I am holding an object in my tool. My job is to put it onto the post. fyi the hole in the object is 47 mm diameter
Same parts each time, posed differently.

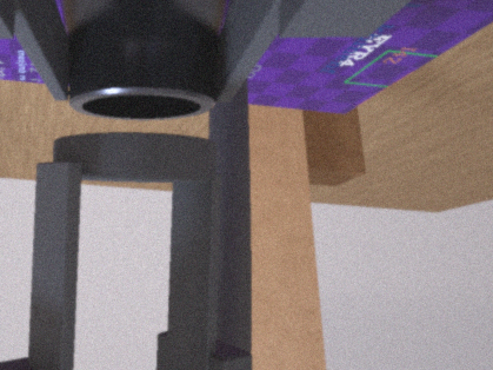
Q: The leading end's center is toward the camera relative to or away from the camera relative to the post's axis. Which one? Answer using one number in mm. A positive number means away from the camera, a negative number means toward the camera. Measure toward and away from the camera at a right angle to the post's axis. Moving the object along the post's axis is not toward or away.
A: 2.4

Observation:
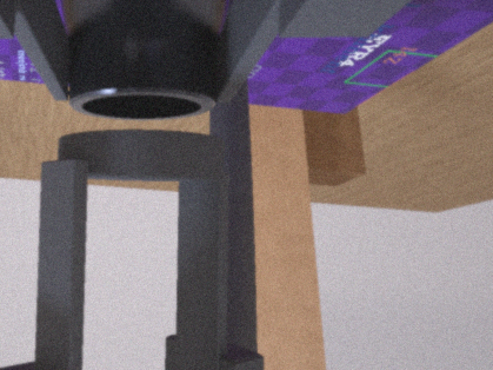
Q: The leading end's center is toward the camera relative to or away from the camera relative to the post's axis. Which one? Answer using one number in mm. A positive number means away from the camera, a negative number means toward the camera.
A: 0.0

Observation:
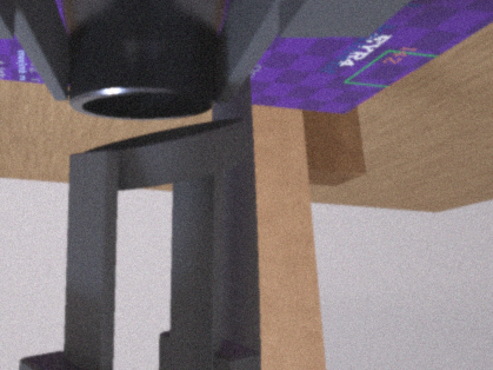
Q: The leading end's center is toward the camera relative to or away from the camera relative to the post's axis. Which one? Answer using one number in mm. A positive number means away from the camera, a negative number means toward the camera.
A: 2.1

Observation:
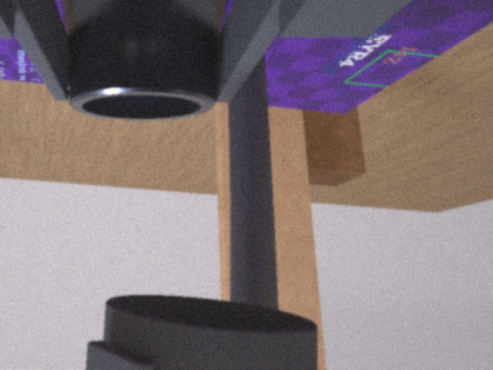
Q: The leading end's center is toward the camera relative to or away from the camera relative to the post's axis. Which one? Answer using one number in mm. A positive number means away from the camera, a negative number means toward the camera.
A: -20.9

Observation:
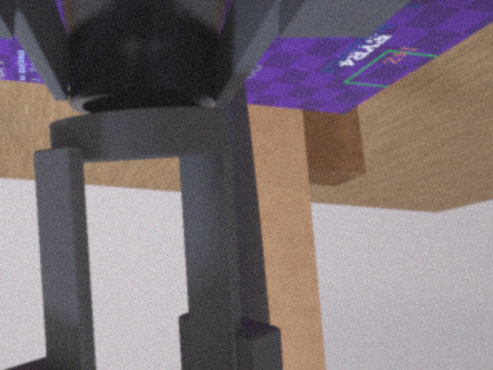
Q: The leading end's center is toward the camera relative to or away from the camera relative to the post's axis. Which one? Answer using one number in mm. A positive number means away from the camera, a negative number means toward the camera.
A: -8.0

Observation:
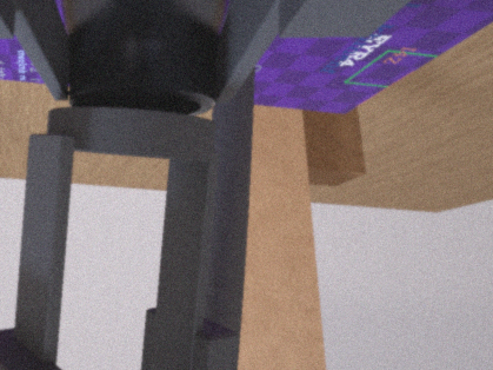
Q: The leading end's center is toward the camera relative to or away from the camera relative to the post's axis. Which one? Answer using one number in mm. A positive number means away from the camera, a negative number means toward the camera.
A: -2.5

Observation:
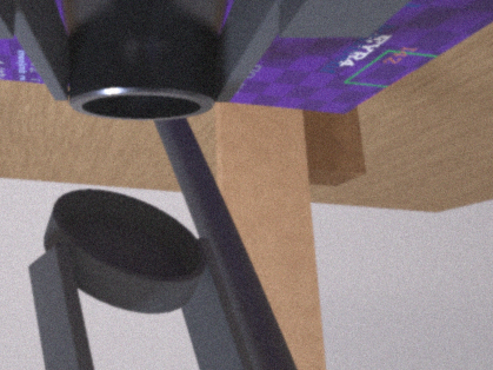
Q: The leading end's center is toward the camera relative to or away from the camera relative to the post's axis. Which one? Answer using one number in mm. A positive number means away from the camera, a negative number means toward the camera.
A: 2.7

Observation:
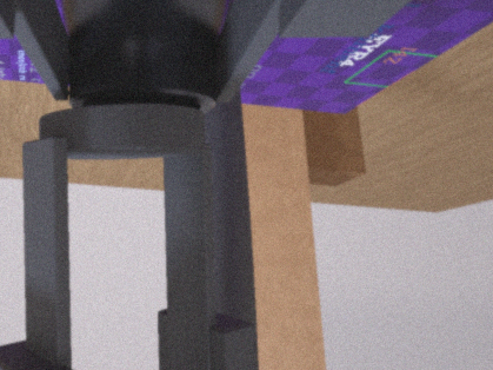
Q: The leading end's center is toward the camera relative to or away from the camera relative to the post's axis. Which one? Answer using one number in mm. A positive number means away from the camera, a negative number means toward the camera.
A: -0.6
